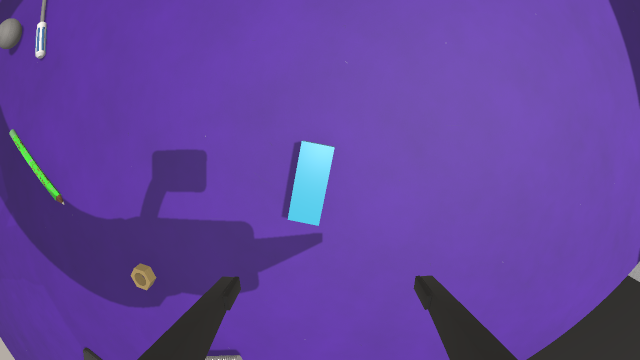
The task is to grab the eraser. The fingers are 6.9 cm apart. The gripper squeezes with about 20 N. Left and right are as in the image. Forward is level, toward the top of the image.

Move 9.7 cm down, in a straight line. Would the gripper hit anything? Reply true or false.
true

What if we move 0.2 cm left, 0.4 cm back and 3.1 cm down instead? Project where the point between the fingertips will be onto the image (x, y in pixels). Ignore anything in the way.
[323, 260]

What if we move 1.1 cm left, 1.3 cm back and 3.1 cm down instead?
[305, 274]

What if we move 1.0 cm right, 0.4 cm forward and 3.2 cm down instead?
[347, 244]

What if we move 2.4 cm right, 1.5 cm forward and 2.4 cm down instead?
[379, 227]

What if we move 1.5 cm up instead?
[327, 307]

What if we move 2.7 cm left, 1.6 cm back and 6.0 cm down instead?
[282, 254]

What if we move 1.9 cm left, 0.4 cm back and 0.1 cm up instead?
[279, 295]
